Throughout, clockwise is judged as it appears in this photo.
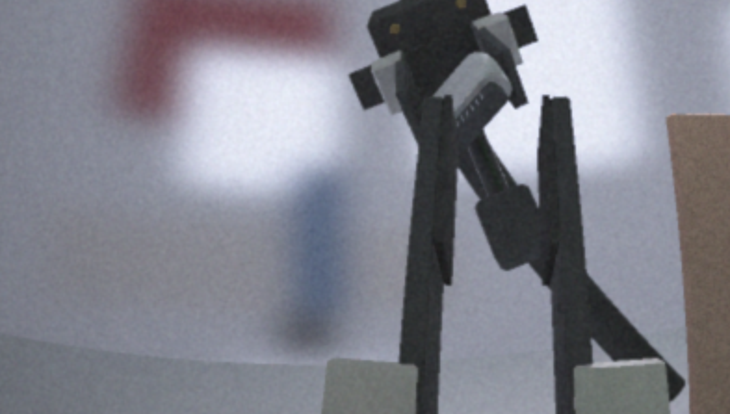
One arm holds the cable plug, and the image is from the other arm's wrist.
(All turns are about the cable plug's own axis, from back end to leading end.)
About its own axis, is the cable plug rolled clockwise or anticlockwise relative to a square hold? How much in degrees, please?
anticlockwise, 30°
